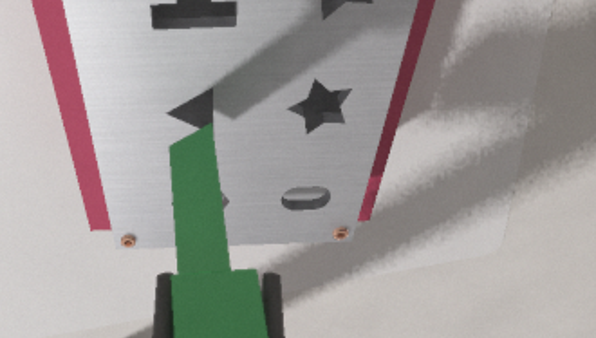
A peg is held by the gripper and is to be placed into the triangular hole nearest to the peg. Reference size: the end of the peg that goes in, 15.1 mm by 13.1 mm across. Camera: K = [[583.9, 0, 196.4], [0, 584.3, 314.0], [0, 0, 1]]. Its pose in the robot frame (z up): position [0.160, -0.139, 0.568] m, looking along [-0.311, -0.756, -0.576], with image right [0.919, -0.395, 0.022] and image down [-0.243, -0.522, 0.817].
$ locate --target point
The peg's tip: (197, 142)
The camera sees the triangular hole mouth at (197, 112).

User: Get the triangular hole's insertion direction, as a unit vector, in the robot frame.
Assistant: [0.00, 0.00, -1.00]
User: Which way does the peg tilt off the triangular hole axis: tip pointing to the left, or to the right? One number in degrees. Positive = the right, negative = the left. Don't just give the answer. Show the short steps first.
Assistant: Tip at (197, 142)
50 mm back along its center line: (211, 276)
If it were straight, that would be at (201, 270)
The difference has a component of 9.8 px to the right
At about 3.94 px/mm, that's 9.8 / 3.94 = 2.5 mm
Its rear end leans asin(2.5 / 50) = 3° that way, so its tip points to the left
Answer: -3
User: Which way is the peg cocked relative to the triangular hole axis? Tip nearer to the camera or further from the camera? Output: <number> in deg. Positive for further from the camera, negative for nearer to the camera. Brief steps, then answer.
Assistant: If it were straight, the peg would be seen about 38° from end-on
It's seen about 41° from end-on
Its rear end leans 41 - 38 = 3° further from the camera, so its tip points nearer to the camera
Answer: -3
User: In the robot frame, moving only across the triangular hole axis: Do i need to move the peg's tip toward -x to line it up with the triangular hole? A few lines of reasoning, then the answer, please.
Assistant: Move to the right ≈ 0.3 mm, along [0.93, -0.37, 0.00]
Move further from the camera ≈ -2.4 mm, along [-0.37, -0.93, 0.00]
x: 0.3 × 0.93 + -2.4 × -0.37 = 1.2 mm
Answer: No
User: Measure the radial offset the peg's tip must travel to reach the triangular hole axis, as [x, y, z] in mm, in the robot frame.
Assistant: [1.1, 2.1, 0.0]
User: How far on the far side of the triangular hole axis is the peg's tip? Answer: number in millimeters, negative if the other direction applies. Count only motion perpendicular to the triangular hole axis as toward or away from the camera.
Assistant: 2.4
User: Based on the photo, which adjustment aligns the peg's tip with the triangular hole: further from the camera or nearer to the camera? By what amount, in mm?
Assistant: 2.4 mm nearer
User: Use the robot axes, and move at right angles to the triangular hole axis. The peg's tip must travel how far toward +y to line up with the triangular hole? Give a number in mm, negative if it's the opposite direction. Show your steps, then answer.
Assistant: Move to the right ≈ 0.3 mm, along [0.93, -0.37, 0.00]
Move further from the camera ≈ -2.4 mm, along [-0.37, -0.93, 0.00]
y: 0.3 × -0.37 + -2.4 × -0.93 = 2.1 mm
Answer: 2.1
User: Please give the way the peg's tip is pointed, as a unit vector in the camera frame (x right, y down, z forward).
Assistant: [-0.07, -0.84, 0.53]
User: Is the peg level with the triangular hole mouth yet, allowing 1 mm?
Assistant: No
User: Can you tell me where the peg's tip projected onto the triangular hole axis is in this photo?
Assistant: (198, 135)
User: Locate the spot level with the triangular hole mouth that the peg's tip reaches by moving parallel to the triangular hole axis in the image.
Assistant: (196, 118)
